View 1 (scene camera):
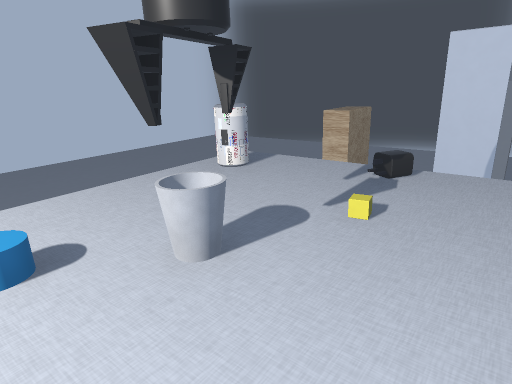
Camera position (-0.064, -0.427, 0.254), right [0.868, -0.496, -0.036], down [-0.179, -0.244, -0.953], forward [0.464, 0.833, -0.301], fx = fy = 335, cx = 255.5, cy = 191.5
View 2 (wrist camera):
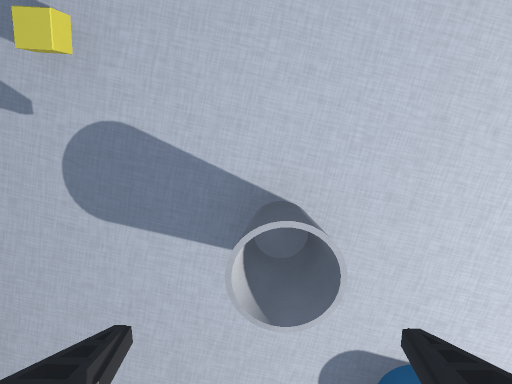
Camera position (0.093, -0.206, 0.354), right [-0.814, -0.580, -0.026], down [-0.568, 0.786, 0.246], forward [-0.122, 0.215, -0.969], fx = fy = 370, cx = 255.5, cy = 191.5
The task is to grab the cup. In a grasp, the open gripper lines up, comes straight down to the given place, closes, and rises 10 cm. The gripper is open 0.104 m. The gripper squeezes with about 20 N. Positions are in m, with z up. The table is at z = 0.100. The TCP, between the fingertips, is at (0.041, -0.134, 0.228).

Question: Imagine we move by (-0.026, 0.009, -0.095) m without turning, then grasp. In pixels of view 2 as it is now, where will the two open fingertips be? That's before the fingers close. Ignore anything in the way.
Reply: (210, 275) and (370, 276)

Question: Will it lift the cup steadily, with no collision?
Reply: Yes.

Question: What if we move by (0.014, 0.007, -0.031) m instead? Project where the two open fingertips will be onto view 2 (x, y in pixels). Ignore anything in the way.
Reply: (122, 288) and (345, 290)
